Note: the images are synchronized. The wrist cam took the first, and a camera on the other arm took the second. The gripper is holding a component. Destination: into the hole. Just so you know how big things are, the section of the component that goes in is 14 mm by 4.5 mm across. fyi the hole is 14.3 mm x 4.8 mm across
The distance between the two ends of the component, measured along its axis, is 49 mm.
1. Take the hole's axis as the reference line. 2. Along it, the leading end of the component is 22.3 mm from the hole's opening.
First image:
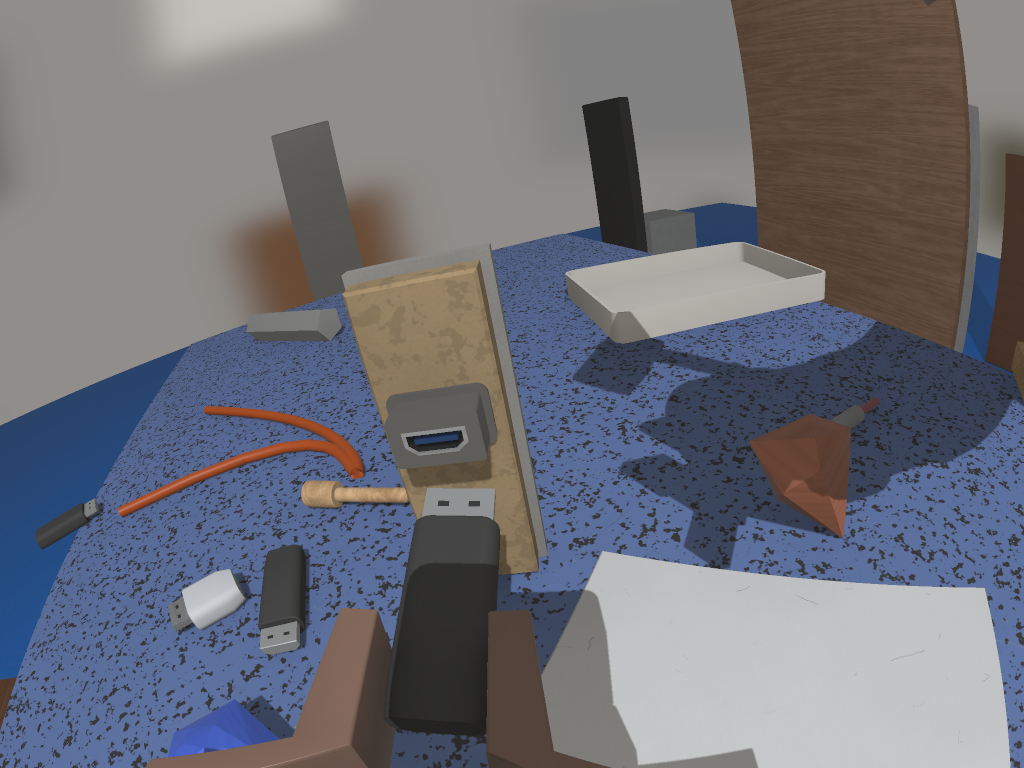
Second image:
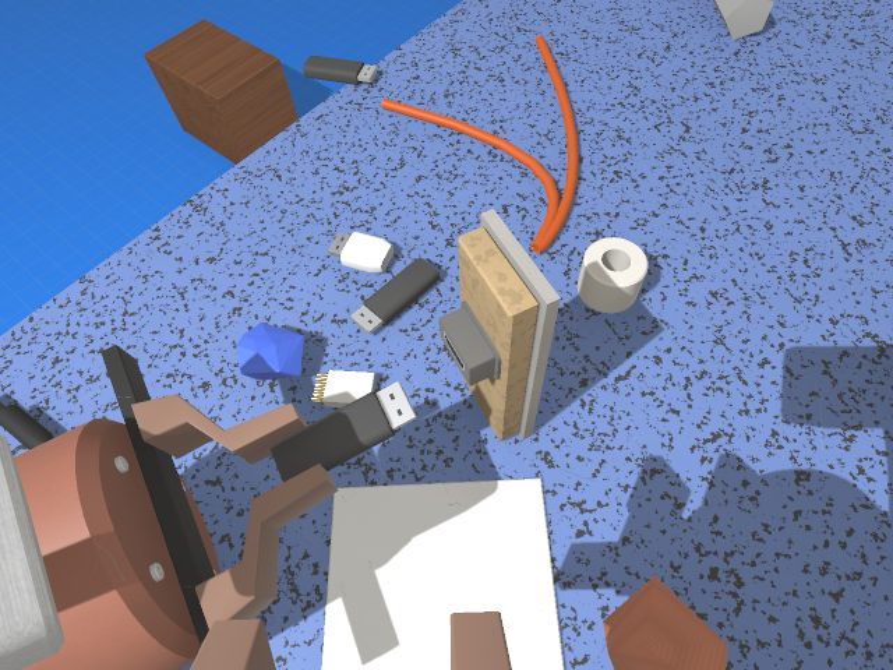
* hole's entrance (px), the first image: (435, 441)
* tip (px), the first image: (462, 494)
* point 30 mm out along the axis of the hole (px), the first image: (412, 523)
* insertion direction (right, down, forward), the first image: [0.04, -0.45, 0.89]
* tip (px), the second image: (408, 400)
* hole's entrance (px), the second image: (454, 352)
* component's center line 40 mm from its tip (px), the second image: (304, 455)
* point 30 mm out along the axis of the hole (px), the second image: (377, 387)
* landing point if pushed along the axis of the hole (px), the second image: (466, 372)
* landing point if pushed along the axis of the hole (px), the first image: (472, 436)
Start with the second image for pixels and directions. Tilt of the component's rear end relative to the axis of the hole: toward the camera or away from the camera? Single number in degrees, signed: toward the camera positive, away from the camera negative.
-10
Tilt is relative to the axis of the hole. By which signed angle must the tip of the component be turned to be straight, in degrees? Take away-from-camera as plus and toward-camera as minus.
+10°
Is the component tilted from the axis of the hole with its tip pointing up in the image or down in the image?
up
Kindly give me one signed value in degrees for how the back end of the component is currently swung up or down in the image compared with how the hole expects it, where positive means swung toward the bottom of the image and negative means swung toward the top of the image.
+3°
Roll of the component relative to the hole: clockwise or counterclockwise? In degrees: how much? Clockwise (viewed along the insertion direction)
clockwise, 8°
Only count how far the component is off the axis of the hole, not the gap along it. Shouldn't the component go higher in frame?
Yes
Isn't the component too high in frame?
No
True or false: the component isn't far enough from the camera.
True
